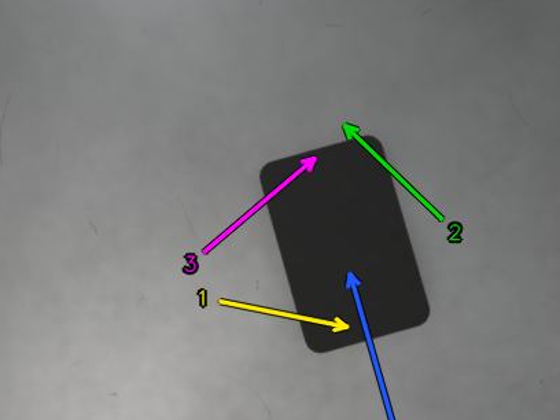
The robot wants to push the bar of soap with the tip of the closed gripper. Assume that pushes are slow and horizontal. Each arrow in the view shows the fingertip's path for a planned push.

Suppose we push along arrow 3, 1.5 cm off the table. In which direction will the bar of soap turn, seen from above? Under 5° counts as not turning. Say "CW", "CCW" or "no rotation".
CW
